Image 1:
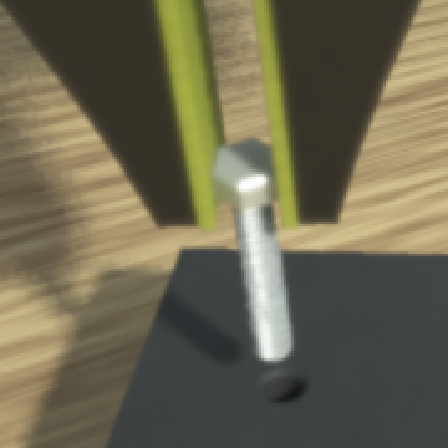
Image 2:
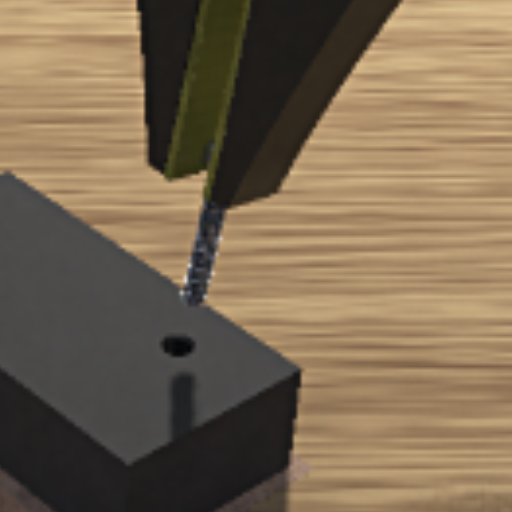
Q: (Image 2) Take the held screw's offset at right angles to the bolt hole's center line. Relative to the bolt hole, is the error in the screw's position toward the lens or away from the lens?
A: Away from the lens

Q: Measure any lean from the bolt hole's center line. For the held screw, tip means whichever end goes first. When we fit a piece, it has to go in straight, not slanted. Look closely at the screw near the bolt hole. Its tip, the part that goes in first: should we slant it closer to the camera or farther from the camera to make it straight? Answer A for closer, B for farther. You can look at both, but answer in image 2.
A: B

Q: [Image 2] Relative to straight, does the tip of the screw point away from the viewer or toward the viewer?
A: toward

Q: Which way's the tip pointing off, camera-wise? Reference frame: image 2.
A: Toward the camera.

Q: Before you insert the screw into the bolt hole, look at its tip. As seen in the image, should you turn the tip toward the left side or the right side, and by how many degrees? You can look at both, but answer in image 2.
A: The right side, 7.2 degrees

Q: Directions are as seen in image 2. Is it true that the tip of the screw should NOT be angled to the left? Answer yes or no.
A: yes

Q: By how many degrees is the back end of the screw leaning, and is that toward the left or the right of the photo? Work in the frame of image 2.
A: 7.2°, toward the right.

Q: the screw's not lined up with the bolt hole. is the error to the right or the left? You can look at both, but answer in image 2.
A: to the right

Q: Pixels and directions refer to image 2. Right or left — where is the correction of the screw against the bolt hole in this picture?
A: Left

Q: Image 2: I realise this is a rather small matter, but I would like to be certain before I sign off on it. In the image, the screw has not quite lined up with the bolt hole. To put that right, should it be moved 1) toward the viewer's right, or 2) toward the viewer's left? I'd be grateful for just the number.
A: 2
